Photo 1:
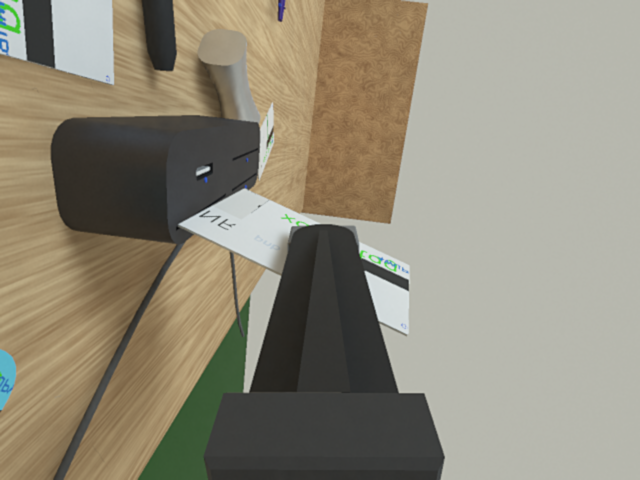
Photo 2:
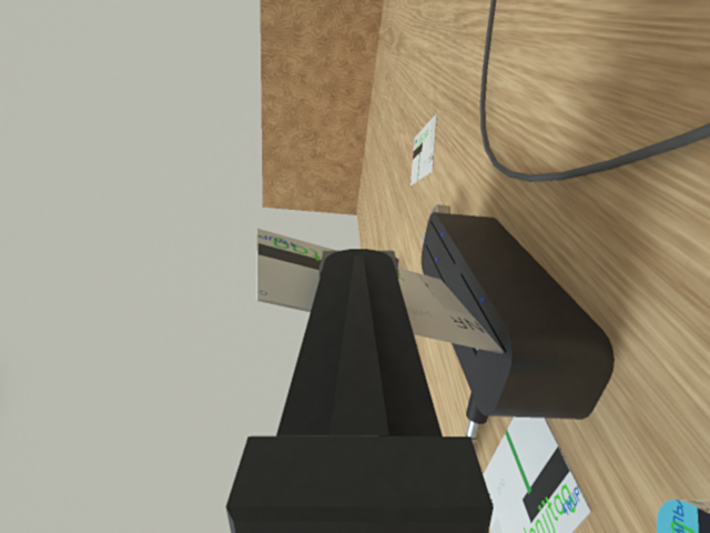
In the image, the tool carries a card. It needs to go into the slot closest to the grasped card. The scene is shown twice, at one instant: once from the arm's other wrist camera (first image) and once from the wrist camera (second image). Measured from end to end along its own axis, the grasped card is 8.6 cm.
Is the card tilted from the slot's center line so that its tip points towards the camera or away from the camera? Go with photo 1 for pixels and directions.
away

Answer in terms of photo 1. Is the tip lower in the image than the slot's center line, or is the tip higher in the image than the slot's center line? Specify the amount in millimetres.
higher, 3 mm

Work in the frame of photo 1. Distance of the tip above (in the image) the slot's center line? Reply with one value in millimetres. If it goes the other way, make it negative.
3

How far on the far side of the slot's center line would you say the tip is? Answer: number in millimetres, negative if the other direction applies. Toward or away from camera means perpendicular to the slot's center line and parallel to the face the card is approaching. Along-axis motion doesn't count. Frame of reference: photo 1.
0

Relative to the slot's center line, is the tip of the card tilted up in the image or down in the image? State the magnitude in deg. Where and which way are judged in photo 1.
up, 17.7°

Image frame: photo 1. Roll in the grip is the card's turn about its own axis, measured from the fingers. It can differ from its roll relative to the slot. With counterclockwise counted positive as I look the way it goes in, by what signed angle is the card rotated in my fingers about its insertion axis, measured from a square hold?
-2.7°

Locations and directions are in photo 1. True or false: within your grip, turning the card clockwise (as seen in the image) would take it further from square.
True

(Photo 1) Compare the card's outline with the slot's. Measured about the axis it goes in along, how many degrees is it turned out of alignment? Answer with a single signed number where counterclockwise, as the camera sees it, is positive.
+4.4 degrees

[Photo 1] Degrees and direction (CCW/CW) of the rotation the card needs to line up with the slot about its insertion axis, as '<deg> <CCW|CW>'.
4.4 CW

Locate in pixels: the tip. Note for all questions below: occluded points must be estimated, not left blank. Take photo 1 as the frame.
[216, 204]

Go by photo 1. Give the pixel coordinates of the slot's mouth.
[205, 209]

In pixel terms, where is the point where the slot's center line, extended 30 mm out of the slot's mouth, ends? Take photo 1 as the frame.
[277, 218]

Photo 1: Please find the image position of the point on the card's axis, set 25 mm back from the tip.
[270, 229]

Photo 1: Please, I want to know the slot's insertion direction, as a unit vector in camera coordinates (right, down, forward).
[-0.99, -0.13, 0.03]

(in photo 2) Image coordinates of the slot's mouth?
[480, 307]

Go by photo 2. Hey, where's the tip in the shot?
[467, 311]

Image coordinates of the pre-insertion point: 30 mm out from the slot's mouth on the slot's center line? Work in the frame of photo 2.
[407, 302]

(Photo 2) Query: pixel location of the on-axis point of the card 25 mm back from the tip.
[414, 297]

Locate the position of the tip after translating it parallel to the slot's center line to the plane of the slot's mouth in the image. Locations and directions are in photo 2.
[478, 312]

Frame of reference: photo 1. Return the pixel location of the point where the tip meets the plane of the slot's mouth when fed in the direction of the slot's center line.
[205, 202]
